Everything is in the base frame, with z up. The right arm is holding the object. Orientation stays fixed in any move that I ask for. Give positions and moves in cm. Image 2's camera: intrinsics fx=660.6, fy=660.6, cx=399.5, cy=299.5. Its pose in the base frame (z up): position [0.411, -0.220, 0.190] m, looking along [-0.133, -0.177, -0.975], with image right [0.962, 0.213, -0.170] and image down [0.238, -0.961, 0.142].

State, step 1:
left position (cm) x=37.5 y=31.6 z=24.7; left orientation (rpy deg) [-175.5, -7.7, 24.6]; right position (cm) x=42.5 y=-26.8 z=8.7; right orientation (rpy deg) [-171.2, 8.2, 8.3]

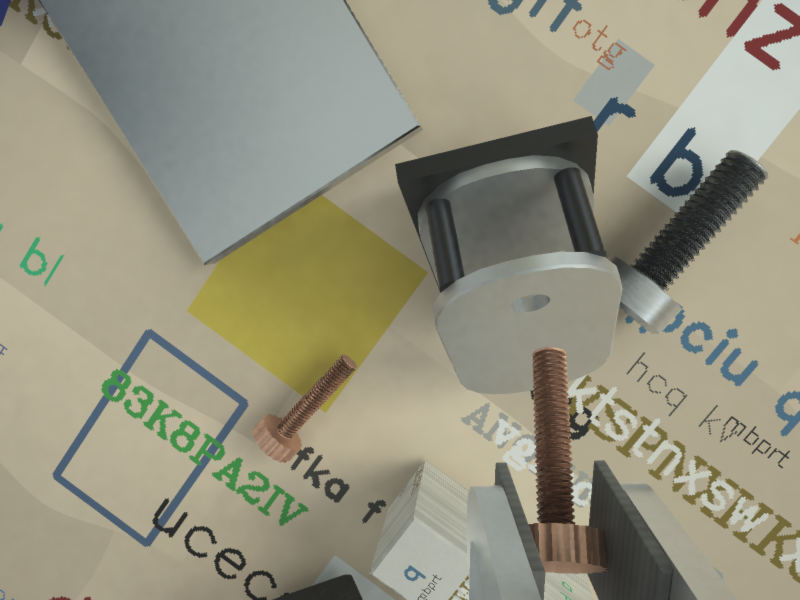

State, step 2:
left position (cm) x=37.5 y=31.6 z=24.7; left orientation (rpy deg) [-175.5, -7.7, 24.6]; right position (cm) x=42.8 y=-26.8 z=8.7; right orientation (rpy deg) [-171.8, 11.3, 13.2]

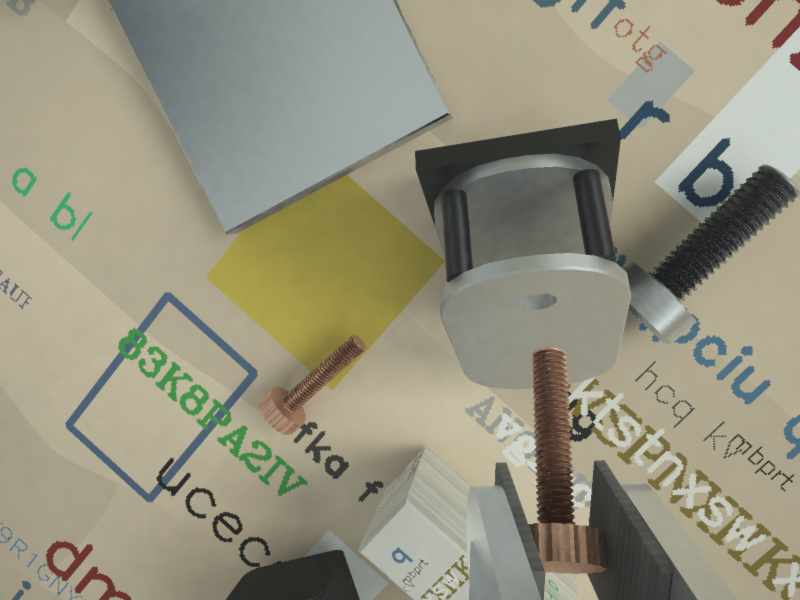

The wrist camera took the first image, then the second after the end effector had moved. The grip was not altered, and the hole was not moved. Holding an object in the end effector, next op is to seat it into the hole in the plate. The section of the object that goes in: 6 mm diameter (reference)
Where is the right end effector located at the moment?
x=42.8 y=-26.8 z=8.7

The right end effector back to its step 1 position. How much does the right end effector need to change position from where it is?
x=-0.3 y=0.0 z=0.0

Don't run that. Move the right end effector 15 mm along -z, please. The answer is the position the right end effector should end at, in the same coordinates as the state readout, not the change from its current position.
x=42.8 y=-26.8 z=7.2

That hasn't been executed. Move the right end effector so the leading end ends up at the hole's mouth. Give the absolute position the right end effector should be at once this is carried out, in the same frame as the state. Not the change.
x=42.4 y=-26.1 z=7.9
